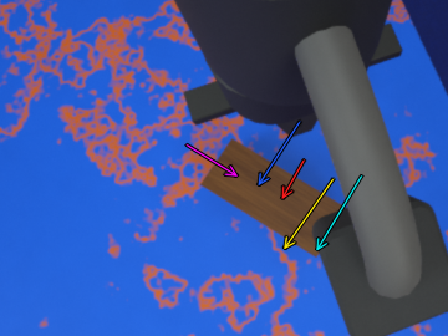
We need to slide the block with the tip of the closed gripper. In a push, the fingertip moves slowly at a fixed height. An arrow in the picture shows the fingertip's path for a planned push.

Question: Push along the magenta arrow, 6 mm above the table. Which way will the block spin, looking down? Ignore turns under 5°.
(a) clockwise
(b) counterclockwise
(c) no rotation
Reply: c
